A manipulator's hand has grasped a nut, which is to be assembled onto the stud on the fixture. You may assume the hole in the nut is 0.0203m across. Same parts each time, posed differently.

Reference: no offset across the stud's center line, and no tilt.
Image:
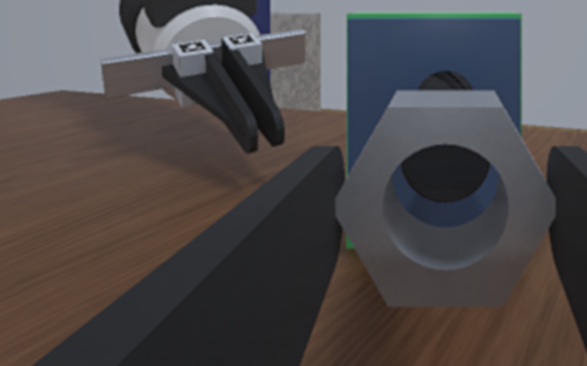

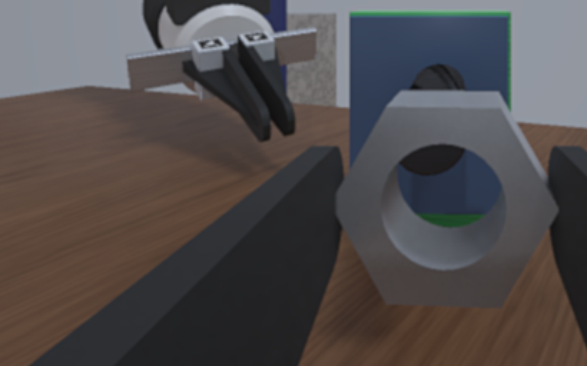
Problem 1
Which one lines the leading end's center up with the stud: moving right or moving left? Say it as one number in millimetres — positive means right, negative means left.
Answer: -5.9
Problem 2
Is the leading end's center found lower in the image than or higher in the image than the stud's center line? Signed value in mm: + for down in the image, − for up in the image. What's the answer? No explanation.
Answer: 0.4
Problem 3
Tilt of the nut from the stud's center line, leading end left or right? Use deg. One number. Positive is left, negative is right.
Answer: -2
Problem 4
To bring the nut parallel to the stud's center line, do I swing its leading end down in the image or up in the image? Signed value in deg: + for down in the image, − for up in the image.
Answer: 0

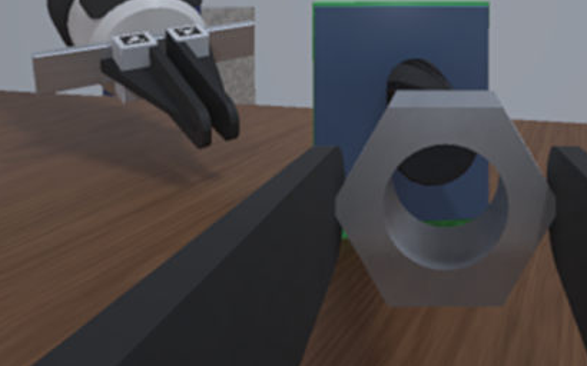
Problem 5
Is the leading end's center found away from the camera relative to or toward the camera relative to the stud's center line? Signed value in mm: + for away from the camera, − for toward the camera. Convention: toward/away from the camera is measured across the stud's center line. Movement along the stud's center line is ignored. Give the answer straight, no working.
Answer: 3.4
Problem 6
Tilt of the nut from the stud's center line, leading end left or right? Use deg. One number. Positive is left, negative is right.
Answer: -6
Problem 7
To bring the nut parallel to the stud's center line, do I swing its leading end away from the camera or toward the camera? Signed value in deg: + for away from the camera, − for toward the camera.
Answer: -3

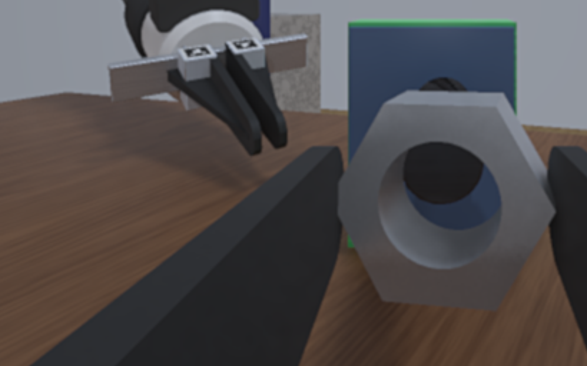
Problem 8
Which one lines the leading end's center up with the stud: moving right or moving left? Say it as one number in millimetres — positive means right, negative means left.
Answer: -2.7
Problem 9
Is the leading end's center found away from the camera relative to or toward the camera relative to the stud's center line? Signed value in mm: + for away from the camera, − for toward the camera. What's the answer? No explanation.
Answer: -3.0
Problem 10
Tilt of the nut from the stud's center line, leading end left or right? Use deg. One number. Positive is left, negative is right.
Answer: -10
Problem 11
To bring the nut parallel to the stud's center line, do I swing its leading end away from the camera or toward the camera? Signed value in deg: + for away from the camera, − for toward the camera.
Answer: -2

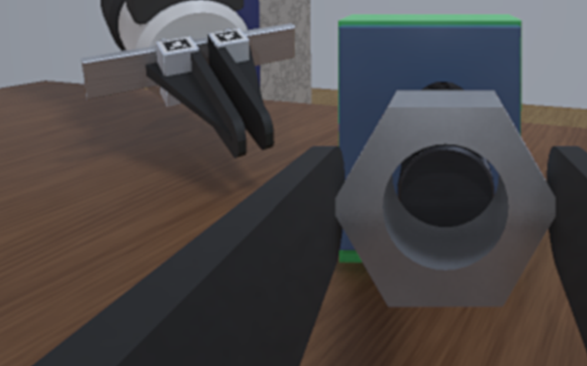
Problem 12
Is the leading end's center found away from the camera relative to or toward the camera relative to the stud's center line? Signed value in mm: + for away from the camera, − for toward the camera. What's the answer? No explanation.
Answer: -5.1
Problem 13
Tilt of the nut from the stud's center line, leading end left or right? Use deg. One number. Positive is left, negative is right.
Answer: -1
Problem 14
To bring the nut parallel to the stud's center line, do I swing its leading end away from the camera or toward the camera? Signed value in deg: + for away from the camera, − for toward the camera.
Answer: -2

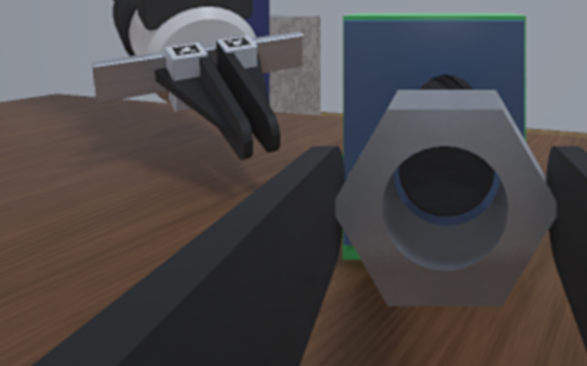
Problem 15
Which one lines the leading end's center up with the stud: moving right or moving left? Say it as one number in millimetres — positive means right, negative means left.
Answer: 0.0
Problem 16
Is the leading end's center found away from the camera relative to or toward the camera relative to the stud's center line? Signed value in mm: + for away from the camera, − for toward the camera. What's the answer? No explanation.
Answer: -0.1
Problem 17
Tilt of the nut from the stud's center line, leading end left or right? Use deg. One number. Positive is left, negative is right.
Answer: -1
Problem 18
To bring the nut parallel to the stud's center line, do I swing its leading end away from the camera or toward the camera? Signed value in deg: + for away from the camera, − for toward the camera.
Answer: 2

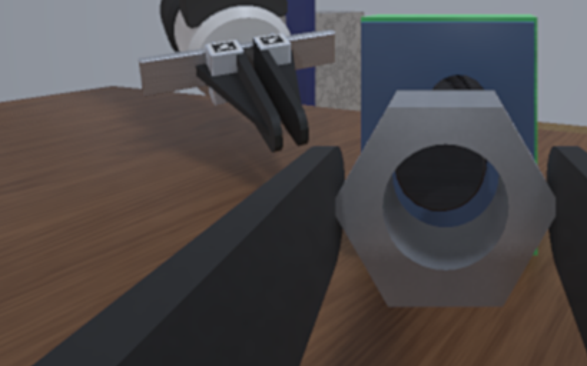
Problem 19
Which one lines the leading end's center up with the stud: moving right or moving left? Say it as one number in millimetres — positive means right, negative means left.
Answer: -1.6
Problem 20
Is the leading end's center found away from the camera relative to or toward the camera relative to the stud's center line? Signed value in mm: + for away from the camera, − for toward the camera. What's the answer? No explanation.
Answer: -1.9
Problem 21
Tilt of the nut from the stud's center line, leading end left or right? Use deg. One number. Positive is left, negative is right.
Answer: 4
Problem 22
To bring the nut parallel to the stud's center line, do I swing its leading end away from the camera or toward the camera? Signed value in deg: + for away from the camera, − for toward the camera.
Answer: -1

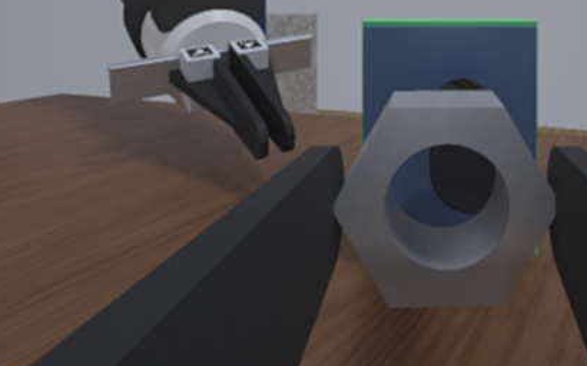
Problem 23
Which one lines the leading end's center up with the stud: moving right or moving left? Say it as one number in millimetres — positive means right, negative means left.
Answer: 6.5
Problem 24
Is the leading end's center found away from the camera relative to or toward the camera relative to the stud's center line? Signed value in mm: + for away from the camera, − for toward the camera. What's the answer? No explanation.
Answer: -3.3
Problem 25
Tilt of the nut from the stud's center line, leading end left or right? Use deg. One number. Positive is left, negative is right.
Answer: 2
